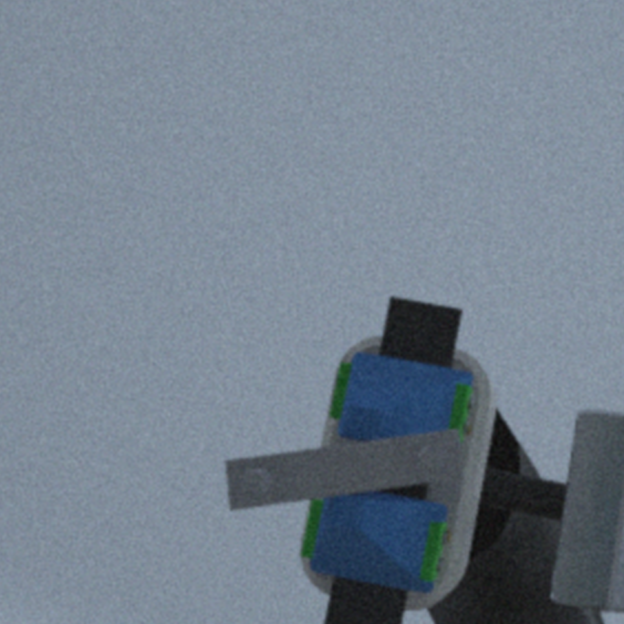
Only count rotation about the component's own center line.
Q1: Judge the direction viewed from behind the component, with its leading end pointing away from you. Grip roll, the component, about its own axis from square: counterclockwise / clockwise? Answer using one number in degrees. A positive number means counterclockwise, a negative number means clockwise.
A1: -18
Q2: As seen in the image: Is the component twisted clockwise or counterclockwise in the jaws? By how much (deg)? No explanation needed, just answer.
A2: 18° counterclockwise
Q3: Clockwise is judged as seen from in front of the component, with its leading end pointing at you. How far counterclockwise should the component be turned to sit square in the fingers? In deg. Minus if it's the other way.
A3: -18
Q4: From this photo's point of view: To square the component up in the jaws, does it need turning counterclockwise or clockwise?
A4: clockwise
